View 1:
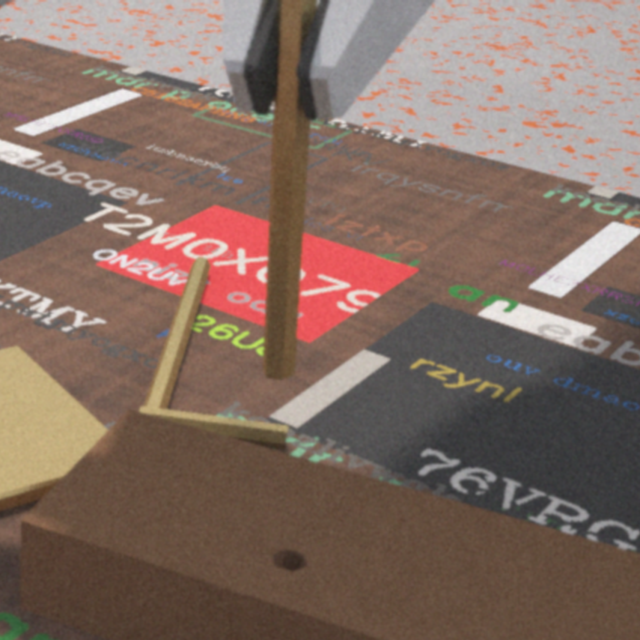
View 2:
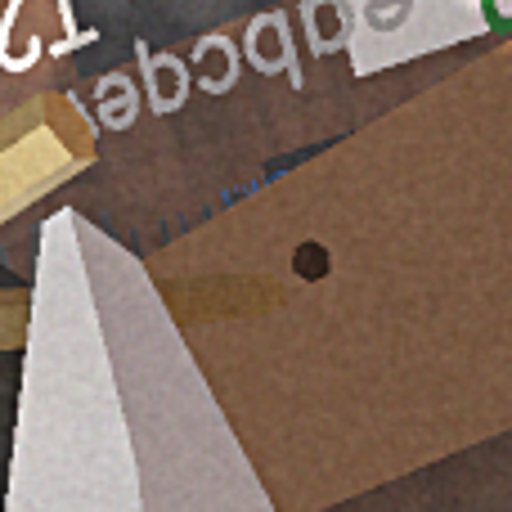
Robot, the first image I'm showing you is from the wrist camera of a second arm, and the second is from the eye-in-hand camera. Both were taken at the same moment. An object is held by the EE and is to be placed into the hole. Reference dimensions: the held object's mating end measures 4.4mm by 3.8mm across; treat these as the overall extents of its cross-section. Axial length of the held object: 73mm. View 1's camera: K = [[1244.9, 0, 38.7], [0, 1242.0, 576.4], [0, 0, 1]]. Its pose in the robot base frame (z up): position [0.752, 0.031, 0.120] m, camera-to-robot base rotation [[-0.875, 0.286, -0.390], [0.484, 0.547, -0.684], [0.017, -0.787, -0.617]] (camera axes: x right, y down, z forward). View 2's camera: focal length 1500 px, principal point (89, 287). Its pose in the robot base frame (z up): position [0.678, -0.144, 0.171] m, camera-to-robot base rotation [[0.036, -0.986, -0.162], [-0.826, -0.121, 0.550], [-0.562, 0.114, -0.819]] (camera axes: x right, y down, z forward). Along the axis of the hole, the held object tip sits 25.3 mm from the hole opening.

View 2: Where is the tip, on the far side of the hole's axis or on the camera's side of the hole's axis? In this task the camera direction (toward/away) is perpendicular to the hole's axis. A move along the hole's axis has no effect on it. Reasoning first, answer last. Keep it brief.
View 2: tip at (267, 293), hole at (310, 261)
View 1: tip at (278, 373), hole at (289, 560)
Let g be the gap along the axis, d the offset away from view 2's camera, and s the offset downward in view 2
s ≈ 2.2 mm
In view 2 it looks 4.7 mm out along the axis: 0.45 g + 0.89 d - 0.01 s = 4.7
In view 1 it looks 23.6 mm out along the axis: 0.81 g - 0.27 d + 0.52 s = 23.6
Solving: g = 25.2 mm, d = -7.5 mm
=> Camera's side

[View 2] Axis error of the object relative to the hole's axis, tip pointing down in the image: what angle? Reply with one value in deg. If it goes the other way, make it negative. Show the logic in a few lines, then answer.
Tip at (267, 293)
30 mm back along its center line: (110, 309)
If it were straight, that would be at (94, 336)
The difference has a component of 23.3 px up in the image
At about 12.45 px/mm, that's 23.3 / 12.45 = 1.9 mm
Its back end leans asin(1.9 / 30) = 4° that way, so its tip points down in the image
=> 4

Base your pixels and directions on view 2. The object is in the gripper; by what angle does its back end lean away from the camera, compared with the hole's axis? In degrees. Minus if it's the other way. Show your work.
If it were straight, the object would be seen about 28° from end-on
It's seen about 25° from end-on
Its back end leans 28 - 25 = 3° towards the camera, so its tip points away from the camera
=> -3

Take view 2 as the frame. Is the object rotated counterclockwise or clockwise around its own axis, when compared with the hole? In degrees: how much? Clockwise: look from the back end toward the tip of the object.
1° counterclockwise
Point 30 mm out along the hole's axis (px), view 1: (323, 366)
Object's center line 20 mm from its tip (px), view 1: (286, 225)
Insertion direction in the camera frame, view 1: [-0.02, 0.79, 0.62]
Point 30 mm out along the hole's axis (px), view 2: (174, 291)
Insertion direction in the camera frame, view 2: [0.56, -0.11, 0.82]
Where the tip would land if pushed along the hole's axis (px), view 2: (373, 266)
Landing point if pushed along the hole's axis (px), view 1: (254, 531)
